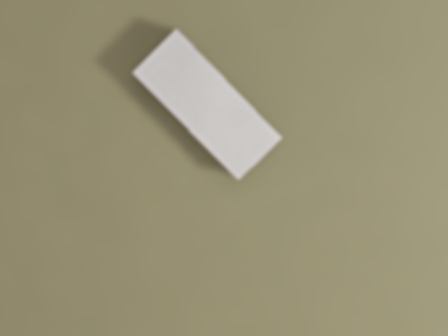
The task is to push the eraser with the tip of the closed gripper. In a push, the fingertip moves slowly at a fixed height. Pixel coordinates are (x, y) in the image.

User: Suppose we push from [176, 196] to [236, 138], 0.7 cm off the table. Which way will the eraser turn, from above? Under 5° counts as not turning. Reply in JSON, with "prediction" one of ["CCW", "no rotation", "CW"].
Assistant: {"prediction": "CCW"}
